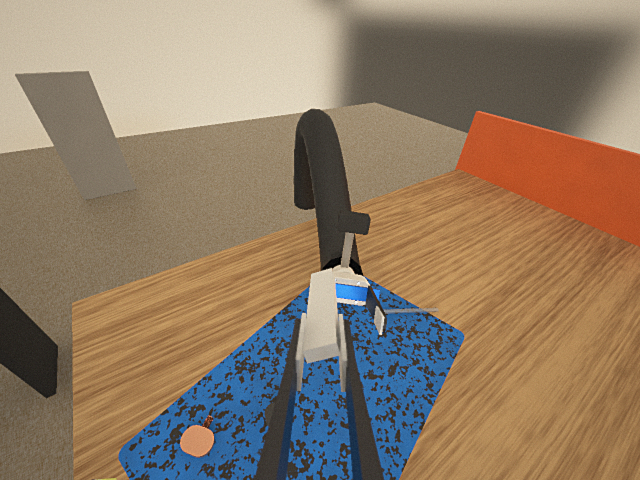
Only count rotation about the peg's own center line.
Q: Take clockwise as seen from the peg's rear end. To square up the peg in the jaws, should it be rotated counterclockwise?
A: no
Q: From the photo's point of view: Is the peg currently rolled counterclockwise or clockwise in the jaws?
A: counterclockwise
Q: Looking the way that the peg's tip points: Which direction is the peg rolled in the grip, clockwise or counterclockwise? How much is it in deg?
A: 18.0° counterclockwise
